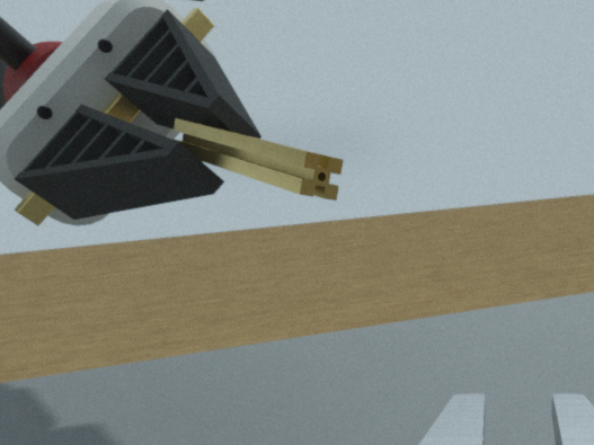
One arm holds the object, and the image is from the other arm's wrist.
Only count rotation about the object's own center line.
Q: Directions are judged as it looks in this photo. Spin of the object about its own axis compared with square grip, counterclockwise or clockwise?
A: counterclockwise
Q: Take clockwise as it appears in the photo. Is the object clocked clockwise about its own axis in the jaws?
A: no
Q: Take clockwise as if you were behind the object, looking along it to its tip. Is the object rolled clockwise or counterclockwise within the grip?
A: clockwise
